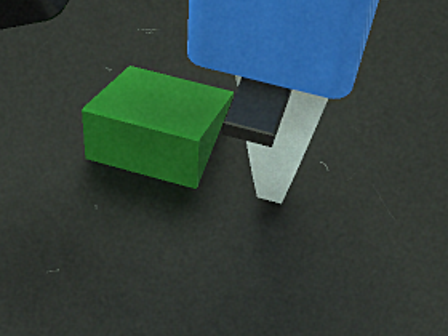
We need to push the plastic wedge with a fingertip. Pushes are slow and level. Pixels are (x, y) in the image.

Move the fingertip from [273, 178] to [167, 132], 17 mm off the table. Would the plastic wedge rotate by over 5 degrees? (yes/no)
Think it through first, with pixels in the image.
In the image, it goes mostly left.
The center of mass is at [155, 123]. Projected to the push's height, it's at [156, 112].
The push's line passes below the center of mass.
Pushing left, below the center of mass, turns it clockwise.
Answer: yes
